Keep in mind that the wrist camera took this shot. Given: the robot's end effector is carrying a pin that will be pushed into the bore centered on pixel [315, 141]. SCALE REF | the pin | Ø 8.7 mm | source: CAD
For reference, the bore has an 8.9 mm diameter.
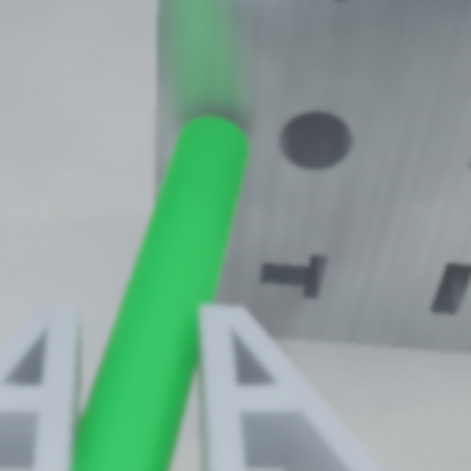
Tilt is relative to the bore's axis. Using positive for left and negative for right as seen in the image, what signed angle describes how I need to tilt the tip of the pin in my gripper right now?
7°

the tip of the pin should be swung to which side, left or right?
left

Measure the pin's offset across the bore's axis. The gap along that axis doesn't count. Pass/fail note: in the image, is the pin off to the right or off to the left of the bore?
Off to the left

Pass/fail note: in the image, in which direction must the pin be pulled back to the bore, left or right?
Right
